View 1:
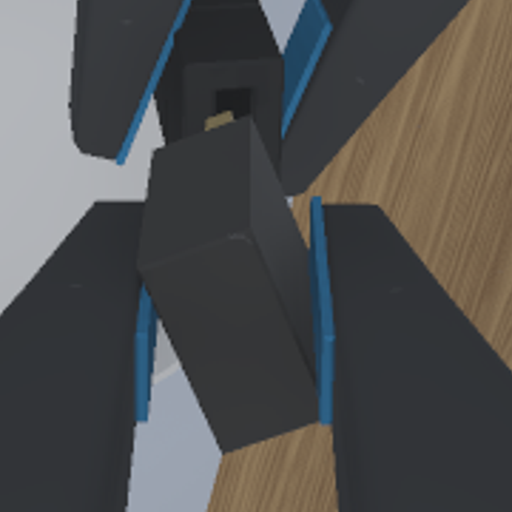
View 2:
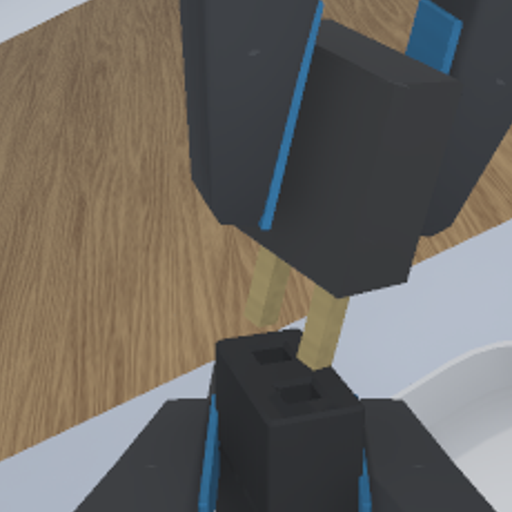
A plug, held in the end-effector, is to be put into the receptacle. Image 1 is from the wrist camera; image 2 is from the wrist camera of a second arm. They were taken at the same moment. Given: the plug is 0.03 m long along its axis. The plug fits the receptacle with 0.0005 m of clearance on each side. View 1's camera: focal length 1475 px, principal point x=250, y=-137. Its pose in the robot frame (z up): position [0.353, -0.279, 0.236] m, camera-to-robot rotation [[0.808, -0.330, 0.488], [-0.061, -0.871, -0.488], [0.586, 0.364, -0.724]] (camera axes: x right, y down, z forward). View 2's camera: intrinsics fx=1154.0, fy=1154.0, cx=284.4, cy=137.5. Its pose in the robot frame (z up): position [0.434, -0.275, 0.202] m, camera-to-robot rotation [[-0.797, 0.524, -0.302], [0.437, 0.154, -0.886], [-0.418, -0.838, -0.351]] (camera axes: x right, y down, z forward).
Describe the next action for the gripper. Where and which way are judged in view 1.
Swing the plug's back end 8° to the right and 10° further from the camera, pivoting on its tip. Turn it 22° clockwise, as seen from its back end. Then slide it straight in.
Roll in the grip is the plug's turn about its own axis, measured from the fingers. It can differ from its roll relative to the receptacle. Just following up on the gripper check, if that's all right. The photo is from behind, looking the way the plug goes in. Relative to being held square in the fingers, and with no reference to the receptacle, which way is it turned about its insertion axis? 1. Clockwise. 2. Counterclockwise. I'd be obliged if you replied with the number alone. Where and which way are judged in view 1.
2
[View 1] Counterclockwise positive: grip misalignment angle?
+22°
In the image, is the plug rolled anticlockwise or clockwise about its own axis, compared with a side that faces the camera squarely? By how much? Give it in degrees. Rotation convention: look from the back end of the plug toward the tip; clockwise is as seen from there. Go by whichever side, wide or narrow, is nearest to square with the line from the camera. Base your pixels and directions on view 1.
Anticlockwise, 22°
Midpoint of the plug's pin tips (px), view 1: x=238, y=162
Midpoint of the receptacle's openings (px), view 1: x=233, y=143
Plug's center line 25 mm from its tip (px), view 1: x=236, y=310
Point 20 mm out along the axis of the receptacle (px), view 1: x=273, y=275
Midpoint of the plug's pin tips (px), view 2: x=286, y=339
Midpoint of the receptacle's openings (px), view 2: x=285, y=370
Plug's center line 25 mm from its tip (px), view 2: x=347, y=99
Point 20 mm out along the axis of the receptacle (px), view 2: x=288, y=175
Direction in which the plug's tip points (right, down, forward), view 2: [-0.22, 0.92, 0.33]
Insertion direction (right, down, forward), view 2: [-0.01, 0.96, 0.29]
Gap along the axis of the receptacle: 3 mm
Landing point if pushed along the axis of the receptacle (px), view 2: x=286, y=370
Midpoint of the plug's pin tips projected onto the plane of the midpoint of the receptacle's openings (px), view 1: x=232, y=143
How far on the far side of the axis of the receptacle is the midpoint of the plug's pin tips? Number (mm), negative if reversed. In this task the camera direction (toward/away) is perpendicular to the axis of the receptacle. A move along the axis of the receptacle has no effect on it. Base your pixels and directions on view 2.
0
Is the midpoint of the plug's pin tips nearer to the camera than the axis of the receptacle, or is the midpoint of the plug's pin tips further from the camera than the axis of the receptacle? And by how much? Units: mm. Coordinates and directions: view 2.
0 mm
